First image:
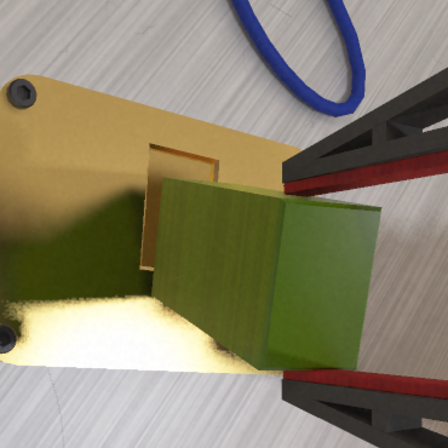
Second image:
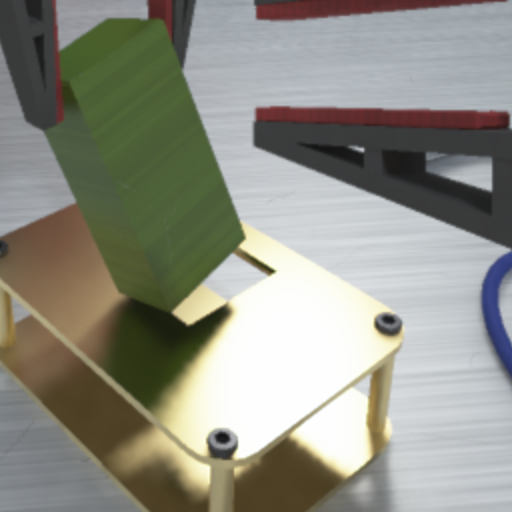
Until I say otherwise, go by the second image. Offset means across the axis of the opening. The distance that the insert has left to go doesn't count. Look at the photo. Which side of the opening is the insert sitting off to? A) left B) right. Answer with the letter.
A

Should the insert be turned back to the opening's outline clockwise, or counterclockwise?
clockwise

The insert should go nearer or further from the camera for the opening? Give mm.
Further, 4.8 mm.

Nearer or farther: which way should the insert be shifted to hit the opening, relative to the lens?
Farther

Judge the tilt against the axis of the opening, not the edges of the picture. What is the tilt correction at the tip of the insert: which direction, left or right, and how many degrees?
Left, 19°
